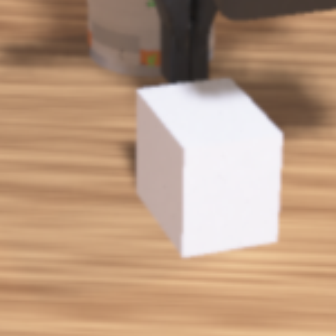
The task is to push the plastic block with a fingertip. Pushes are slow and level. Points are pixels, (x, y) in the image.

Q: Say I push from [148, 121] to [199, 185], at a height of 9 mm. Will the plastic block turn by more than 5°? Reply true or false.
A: false

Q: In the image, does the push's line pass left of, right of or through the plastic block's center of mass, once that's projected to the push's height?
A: Through it

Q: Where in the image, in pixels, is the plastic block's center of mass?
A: [206, 165]

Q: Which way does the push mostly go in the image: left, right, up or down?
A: down
